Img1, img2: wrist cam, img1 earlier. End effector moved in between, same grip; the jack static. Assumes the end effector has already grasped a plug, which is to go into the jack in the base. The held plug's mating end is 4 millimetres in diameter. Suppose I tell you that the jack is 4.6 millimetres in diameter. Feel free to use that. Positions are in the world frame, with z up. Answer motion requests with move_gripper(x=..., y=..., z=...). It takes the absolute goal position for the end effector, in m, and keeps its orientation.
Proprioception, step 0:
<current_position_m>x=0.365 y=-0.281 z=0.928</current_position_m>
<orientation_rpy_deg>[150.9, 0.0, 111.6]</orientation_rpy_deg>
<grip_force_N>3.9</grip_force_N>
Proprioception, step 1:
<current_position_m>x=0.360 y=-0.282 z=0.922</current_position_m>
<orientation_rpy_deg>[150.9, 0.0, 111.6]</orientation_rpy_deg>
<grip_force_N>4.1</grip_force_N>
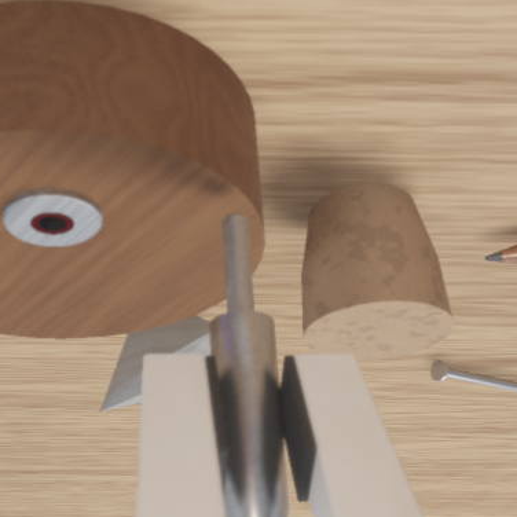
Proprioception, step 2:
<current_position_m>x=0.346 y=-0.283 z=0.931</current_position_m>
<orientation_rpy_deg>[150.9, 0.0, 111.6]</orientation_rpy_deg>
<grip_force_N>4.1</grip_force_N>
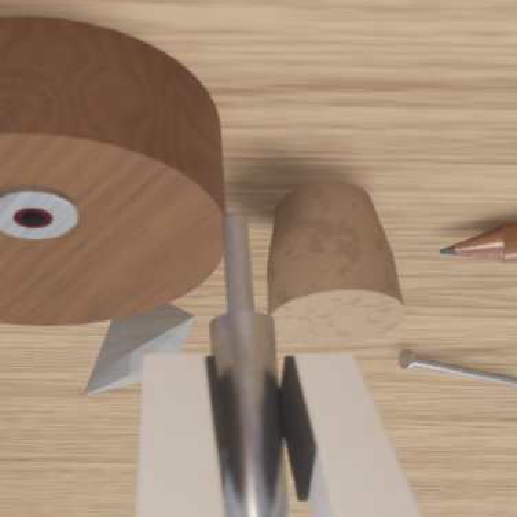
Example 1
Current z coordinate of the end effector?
0.931 m

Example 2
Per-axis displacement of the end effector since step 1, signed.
x=-0.014 y=-0.001 z=0.009

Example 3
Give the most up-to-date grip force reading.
4.1 N

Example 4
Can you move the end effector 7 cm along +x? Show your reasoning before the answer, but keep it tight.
Now at x=0.346 y=-0.283 z=0.931
Move by x=0.070 y=0.000 z=0.000
x: 0.346 + 0.070 = 0.416
y: -0.283 + 0.000 = -0.283
z: 0.931 + 0.000 = 0.931
Final answer: move_gripper(x=0.416, y=-0.283, z=0.931)
